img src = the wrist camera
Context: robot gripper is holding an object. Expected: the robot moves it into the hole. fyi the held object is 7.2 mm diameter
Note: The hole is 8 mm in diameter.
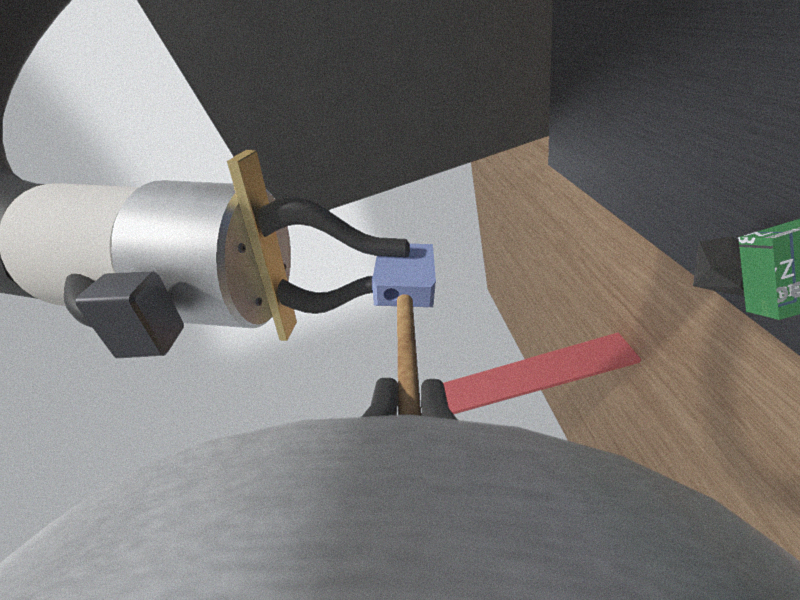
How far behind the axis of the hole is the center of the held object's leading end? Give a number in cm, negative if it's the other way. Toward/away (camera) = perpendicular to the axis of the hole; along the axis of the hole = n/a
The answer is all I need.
-0.67
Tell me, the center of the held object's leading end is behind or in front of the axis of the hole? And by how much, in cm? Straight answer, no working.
0.67 cm in front
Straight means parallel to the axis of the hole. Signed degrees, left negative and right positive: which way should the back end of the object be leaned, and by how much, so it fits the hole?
-3°
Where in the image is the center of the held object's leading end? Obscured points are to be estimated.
[404, 300]
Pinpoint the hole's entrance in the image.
[391, 294]
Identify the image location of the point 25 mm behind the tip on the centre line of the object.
[406, 338]
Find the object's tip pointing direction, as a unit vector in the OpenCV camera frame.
[-0.01, -0.61, 0.79]
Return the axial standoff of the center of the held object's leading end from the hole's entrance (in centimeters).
1.22
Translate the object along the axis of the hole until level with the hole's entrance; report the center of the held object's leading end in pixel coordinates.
[405, 284]
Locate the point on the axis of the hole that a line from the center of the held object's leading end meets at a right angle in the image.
[389, 310]
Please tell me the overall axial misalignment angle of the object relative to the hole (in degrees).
3
